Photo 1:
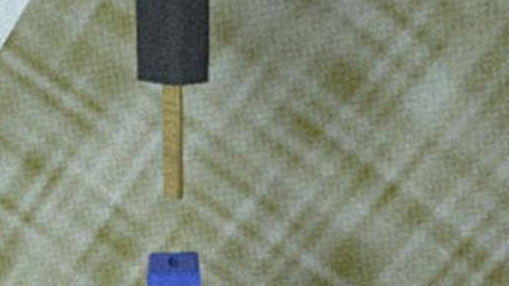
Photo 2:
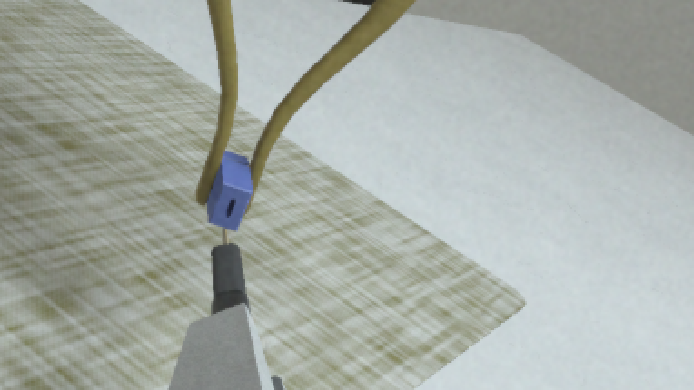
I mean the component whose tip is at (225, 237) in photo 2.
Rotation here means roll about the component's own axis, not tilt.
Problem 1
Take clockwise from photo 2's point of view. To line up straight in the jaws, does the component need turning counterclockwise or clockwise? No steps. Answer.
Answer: counterclockwise
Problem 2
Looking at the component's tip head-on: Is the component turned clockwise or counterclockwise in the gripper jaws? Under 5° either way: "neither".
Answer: counterclockwise
